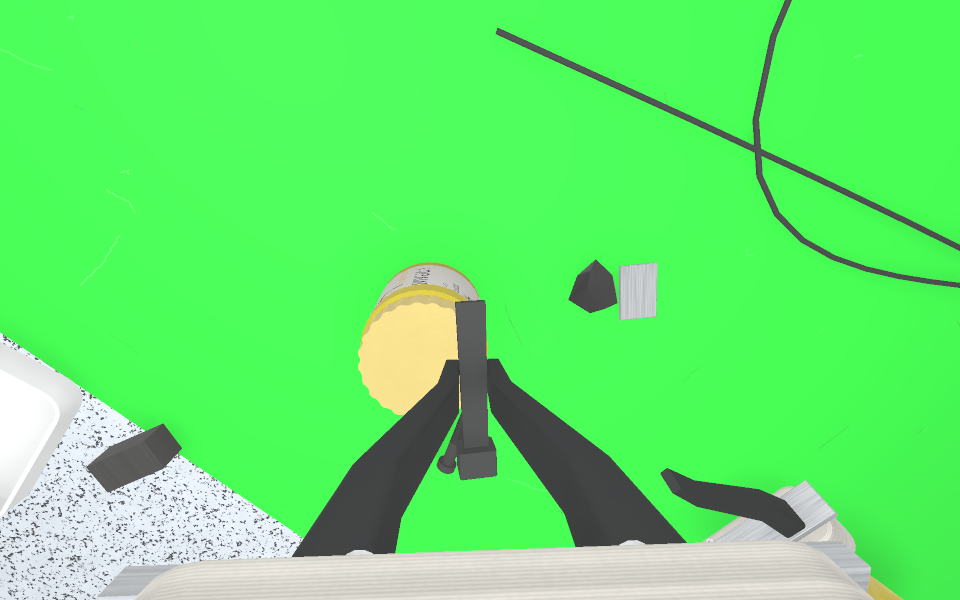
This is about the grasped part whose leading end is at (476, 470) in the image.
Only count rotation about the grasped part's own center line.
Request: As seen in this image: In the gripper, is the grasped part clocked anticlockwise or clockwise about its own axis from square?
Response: anticlockwise

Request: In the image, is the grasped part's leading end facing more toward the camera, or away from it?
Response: away

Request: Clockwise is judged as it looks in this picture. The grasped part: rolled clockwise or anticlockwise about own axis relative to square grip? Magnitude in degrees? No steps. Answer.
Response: anticlockwise, 6°

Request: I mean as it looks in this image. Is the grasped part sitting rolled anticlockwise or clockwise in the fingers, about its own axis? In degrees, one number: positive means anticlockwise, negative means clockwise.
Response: 6
